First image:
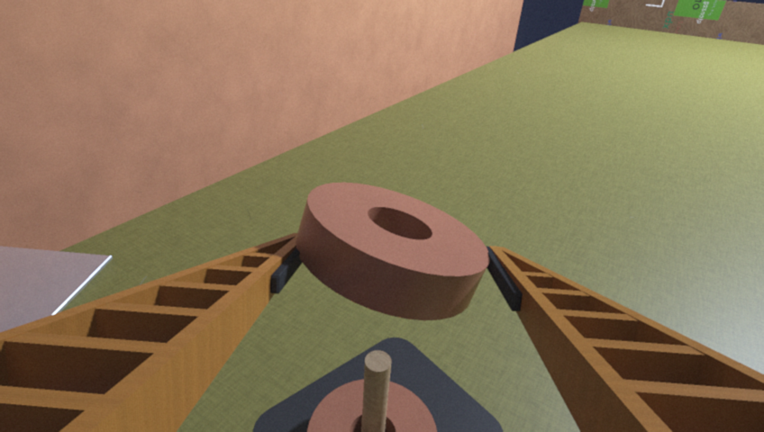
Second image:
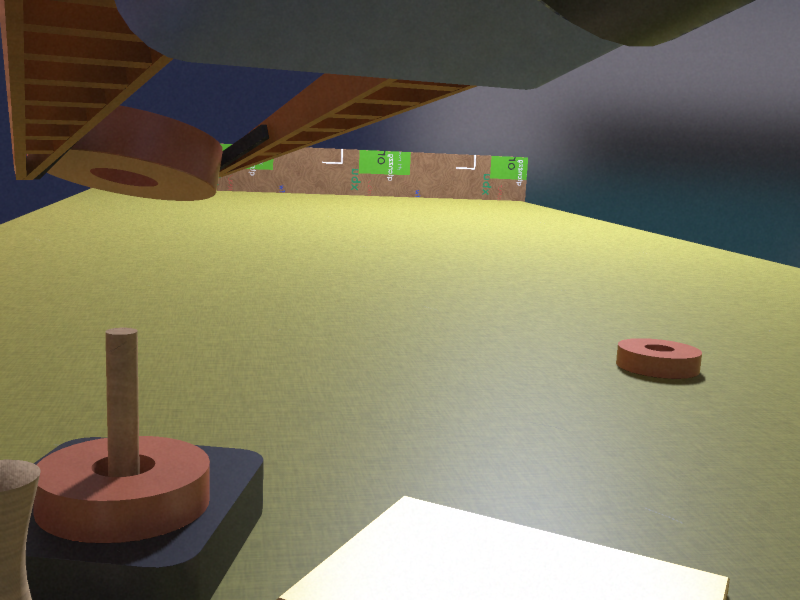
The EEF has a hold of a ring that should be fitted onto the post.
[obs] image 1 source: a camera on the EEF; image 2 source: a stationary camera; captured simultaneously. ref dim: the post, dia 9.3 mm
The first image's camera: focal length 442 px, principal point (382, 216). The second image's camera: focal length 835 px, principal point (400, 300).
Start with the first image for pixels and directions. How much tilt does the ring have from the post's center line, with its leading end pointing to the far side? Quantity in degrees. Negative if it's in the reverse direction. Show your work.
Leading end at (385, 262)
10 mm back along its center line: (396, 232)
If it were straight, that would be at (387, 233)
The difference has a component of 3.5 px to the far side
At about 1.99 px/mm, that's 3.5 / 1.99 = 1.8 mm
Its tail end leans asin(1.8 / 10) = 10° that way, so its leading end points to the near side
Answer: -10

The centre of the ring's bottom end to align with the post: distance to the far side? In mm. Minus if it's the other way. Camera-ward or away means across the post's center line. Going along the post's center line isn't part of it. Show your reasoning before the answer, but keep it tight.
The first image: leading end at (385, 262), post at (378, 360)
The second image: leading end at (124, 177), post at (121, 331)
Let g be the gap along the axis, d the offset away from the first image's camera, and s the offset to the right in the first image
s ≈ -0.1 mm
In the first image it looks 27.1 mm out along the axis: 0.65 g + 0.76 d = 27.1
In the second image it looks 44.5 mm out along the axis: 0.97 g + 0.21 d + 0.09 s = 44.5
Solving: g = 46.8 mm, d = -4.4 mm
Answer: 4.4
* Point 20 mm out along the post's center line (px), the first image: (381, 319)
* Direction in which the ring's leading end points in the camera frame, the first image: [-0.31, 0.88, 0.35]
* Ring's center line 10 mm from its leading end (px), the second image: (129, 144)
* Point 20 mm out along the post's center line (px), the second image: (120, 266)
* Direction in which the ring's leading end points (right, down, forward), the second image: [-0.12, 0.99, -0.11]
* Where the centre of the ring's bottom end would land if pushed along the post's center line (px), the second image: (126, 333)
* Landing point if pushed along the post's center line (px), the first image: (377, 369)

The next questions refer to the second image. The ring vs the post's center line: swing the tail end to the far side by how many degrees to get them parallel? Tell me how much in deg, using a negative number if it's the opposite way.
-15

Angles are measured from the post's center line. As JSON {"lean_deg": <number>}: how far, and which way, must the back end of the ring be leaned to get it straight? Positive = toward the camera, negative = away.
{"lean_deg": 15}
